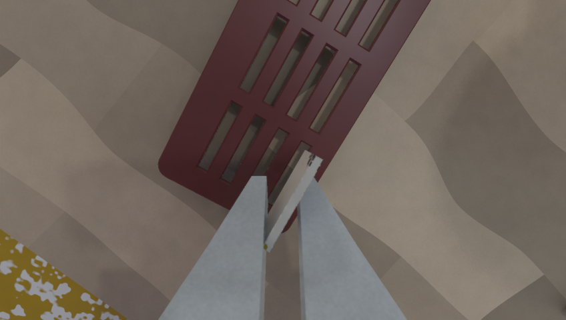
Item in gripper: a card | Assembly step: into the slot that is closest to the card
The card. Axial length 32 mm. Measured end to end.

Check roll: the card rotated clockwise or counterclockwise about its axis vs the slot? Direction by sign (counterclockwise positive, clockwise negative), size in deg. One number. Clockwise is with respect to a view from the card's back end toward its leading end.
0
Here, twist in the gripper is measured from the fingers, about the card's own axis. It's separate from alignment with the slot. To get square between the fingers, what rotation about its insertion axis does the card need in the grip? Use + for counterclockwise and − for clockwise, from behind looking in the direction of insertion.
30°
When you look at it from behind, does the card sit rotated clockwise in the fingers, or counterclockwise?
clockwise
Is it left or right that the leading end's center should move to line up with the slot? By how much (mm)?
0 mm
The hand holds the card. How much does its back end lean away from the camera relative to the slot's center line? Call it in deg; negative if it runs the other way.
-9
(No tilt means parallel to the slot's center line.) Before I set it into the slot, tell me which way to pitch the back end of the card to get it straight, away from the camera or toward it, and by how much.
Away from the camera by 9°
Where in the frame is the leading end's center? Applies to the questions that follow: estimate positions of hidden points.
(289, 184)
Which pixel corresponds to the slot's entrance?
(287, 175)
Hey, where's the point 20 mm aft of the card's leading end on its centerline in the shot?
(290, 195)
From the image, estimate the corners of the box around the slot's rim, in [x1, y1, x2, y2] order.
[265, 141, 310, 207]
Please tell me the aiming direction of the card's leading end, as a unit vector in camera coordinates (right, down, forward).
[0.01, -0.08, 1.00]
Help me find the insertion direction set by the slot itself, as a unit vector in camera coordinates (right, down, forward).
[-0.02, -0.23, 0.97]
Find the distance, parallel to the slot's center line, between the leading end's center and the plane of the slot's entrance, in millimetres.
10 mm
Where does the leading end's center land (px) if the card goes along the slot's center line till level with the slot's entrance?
(287, 175)
